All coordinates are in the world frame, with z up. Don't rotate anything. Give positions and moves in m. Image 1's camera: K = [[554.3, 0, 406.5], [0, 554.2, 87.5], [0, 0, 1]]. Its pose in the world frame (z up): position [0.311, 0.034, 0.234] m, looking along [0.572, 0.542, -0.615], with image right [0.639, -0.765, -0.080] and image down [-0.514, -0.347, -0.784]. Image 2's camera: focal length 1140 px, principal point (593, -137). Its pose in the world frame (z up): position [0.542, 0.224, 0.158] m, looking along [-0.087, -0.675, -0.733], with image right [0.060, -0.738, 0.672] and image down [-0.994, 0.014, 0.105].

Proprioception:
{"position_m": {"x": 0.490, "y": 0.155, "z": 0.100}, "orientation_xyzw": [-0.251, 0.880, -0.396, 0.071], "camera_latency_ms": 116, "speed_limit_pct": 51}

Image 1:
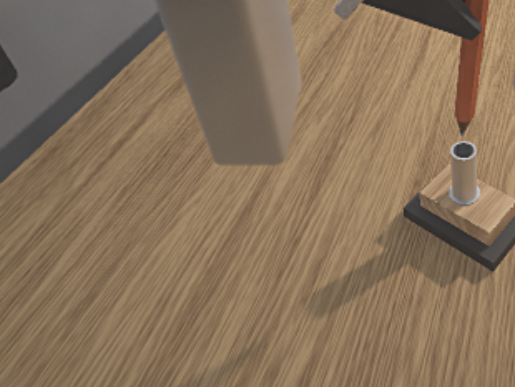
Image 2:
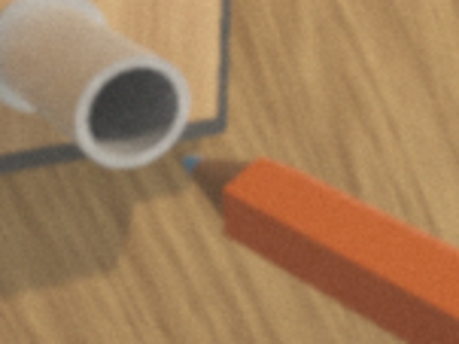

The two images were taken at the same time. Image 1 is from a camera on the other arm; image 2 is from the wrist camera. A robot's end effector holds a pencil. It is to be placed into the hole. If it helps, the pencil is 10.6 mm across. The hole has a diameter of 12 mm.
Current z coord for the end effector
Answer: 0.100
